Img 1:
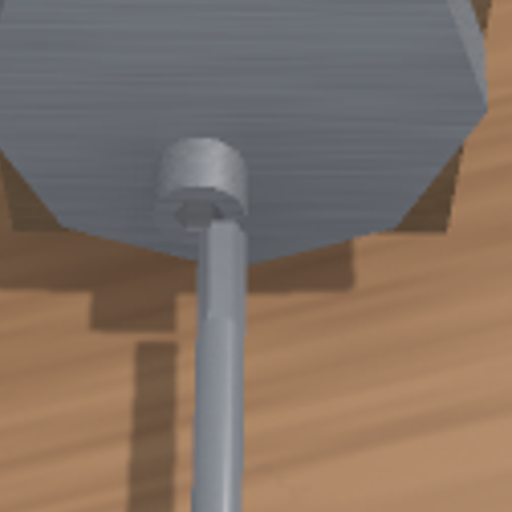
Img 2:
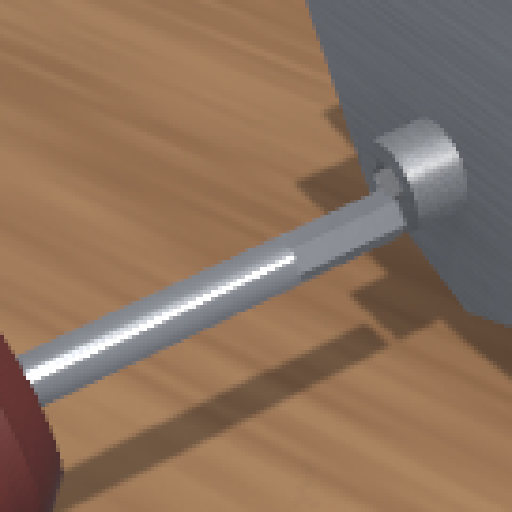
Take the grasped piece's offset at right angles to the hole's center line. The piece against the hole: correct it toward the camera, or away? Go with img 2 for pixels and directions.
away
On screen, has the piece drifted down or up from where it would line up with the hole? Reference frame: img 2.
Down
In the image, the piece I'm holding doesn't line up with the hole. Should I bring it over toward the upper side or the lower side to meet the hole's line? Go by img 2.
upper
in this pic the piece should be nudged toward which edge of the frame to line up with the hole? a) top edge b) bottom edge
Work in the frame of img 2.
a
